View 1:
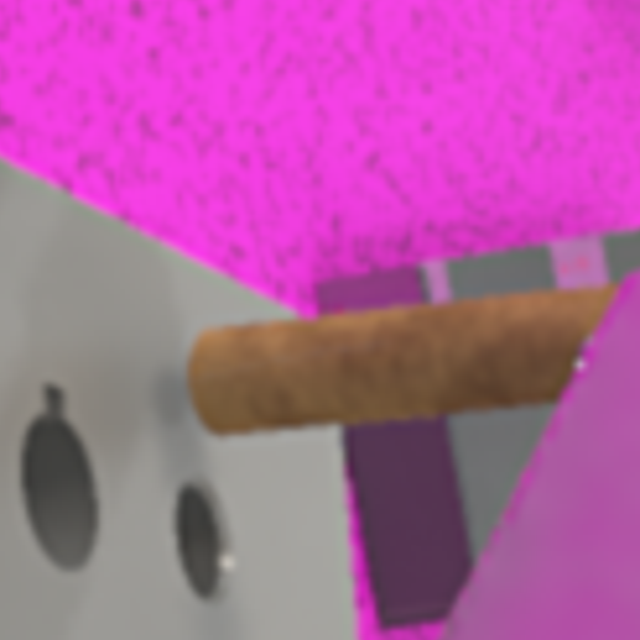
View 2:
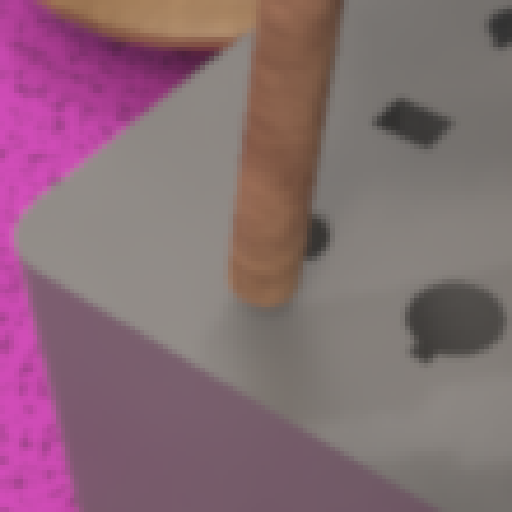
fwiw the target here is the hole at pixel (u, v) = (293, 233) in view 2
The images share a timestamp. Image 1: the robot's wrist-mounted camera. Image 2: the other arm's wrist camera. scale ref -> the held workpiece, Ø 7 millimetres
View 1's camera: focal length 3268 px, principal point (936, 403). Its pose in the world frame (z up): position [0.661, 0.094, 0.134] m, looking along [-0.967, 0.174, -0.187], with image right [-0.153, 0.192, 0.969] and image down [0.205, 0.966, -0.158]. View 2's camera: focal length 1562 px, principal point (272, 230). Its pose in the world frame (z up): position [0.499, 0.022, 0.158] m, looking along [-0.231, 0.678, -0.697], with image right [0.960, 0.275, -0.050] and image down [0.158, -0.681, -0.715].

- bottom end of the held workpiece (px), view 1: (216, 382)
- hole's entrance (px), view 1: (204, 540)
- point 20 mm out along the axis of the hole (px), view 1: (494, 492)
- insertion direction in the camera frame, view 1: [-0.97, 0.16, 0.19]
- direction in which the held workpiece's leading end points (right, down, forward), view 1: [-0.94, 0.09, 0.32]
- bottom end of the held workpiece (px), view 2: (263, 279)
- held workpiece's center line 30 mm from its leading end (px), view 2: (297, 29)
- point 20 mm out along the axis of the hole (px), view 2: (284, 79)
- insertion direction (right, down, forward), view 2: [0.05, 0.72, 0.70]
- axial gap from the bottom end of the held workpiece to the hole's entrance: 3.3 mm
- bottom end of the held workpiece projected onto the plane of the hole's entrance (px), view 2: (265, 303)
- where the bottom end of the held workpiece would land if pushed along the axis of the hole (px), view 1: (169, 390)

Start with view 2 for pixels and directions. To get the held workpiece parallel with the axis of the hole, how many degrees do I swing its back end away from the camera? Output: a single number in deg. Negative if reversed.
0.4

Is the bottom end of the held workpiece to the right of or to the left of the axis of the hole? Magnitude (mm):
left, 3.2 mm

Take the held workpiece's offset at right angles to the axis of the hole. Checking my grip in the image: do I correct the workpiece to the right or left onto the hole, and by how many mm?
Right, 3.2 mm

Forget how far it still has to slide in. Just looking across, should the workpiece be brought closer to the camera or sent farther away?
farther away

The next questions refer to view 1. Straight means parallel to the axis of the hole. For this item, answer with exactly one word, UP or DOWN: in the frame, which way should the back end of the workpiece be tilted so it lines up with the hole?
UP

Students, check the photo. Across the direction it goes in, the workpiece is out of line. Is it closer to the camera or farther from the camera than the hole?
Closer

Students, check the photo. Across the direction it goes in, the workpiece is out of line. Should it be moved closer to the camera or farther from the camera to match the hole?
Farther
